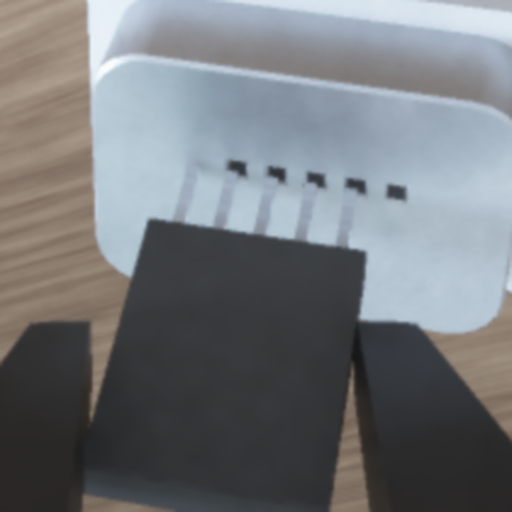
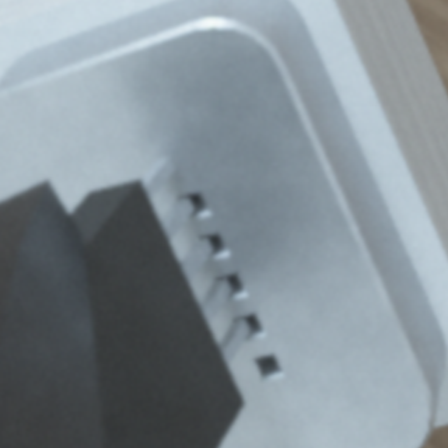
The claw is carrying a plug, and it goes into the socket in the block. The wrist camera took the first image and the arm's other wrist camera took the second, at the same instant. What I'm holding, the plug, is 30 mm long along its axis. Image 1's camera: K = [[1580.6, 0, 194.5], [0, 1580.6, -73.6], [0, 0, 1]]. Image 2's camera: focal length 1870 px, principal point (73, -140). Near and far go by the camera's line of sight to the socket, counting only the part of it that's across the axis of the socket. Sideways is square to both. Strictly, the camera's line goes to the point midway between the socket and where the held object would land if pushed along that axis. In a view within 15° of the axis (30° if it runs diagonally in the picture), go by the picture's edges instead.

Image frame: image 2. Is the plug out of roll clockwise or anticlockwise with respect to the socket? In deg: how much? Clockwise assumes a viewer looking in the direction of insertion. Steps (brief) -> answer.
Across its leading end, its midline runs from (163, 158) to (244, 332)
Matched to the socket, that would run from (163, 158) to (244, 332)
So it's rolled about 0°
Answer: 0°
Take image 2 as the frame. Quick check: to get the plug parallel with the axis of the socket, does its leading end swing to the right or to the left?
left
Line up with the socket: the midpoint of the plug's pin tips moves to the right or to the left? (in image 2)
right
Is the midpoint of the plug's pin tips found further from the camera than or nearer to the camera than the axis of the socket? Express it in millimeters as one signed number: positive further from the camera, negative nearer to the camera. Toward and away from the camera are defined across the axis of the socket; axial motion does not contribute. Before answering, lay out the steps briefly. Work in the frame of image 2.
Image 2: leading end at (204, 245), socket at (230, 287)
Image 1: leading end at (271, 180), socket at (315, 181)
Let g be the gap along the axis, d the offset away from image 2's camera, and s the offset to the right in image 2
s ≈ -3.1 mm
In image 2 it looks -2.0 mm out along the axis: 0.5 g + 0.86 d + 0.02 s = -2.0
In image 1 it looks -3.8 mm across the axis (right is positive): 0.78 d + 0.63 s = -3.8
Solving: g = 0.2 mm, d = -2.4 mm
Answer: -2.4
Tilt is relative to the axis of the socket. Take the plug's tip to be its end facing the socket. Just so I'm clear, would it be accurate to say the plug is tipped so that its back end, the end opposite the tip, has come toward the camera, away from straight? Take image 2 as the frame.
No
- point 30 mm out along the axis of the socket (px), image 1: (251, 461)
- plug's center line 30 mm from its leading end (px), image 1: (203, 498)
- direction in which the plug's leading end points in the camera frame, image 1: [0.20, -0.67, 0.72]
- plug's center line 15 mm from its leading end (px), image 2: (127, 353)
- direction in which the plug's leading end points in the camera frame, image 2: [0.41, -0.32, 0.85]
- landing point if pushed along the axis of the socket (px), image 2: (205, 243)
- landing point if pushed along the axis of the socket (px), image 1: (272, 178)
